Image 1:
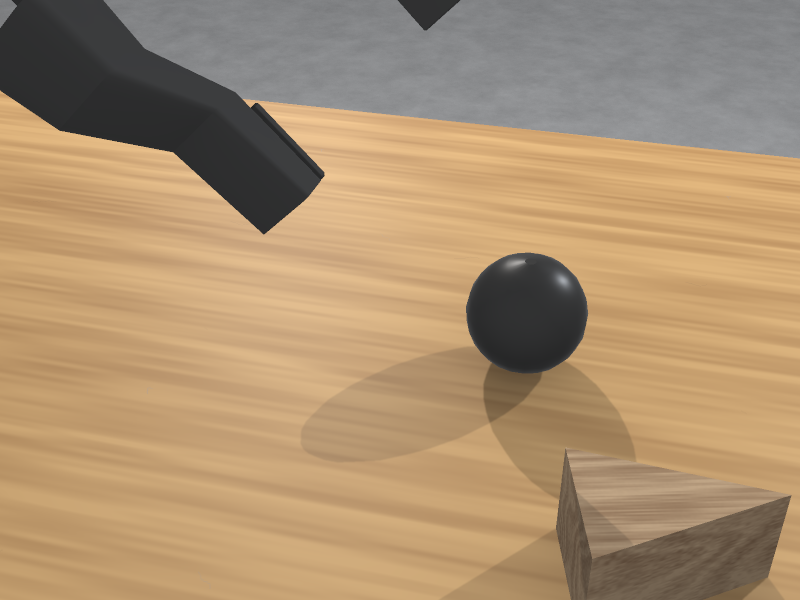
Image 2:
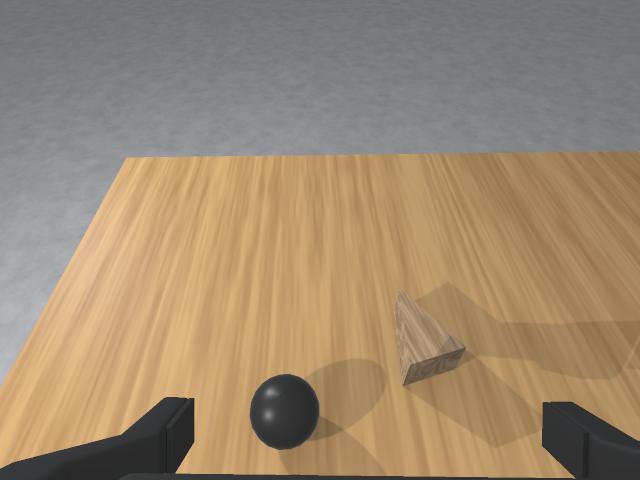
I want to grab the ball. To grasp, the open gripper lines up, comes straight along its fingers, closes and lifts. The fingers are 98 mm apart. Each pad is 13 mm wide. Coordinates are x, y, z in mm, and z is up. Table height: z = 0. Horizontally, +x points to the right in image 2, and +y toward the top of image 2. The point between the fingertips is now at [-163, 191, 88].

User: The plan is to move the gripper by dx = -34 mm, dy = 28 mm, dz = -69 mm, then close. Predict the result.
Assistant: It's held firmly, and lifts cleanly.

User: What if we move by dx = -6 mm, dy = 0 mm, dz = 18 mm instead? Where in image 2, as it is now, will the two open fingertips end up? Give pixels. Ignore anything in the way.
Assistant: [155, 393] and [547, 397]

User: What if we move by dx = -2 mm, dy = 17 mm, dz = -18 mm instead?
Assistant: [210, 388] and [494, 391]

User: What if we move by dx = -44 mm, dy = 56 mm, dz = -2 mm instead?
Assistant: [112, 270] and [367, 273]

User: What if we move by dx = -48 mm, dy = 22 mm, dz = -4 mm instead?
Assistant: [66, 354] and [363, 358]

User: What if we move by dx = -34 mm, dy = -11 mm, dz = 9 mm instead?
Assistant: [38, 454] and [437, 458]

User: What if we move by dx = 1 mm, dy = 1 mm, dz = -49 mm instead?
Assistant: [228, 464] and [490, 467]
